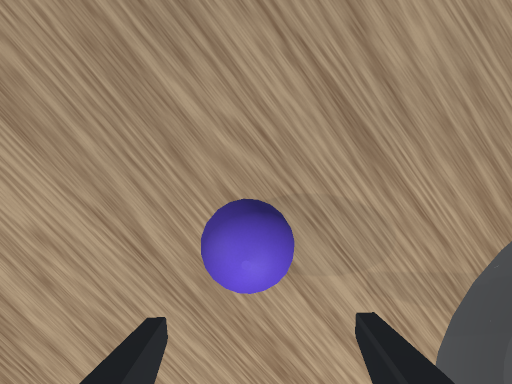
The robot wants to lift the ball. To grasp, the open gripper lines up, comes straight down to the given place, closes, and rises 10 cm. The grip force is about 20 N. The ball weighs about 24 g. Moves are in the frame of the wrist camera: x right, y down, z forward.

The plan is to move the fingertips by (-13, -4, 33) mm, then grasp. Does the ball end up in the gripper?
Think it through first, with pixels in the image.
Open fingertips: (157, 289) and (303, 285)
Their height above the table: 25 mm
Way in: clear.
The fingers overlap it by 12 mm from their tips.
They only catch its edge, so the first finger pushes it aside.
Answer: No.

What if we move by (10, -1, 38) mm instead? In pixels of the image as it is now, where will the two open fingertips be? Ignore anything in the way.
(210, 292) and (352, 289)

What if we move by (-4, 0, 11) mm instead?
(165, 315) and (336, 311)
